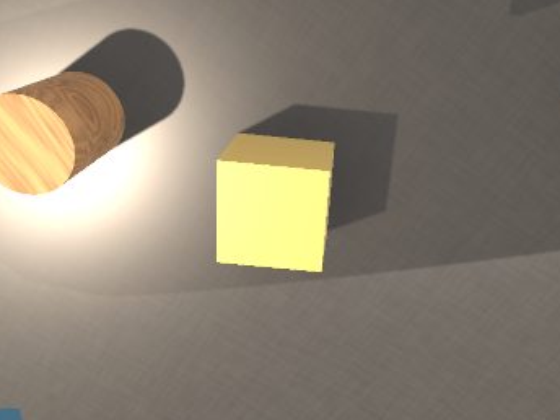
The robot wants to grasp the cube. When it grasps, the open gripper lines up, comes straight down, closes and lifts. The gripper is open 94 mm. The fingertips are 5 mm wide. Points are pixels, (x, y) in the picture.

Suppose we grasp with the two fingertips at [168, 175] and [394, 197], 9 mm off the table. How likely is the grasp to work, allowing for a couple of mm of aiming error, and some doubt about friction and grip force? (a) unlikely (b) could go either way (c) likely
c
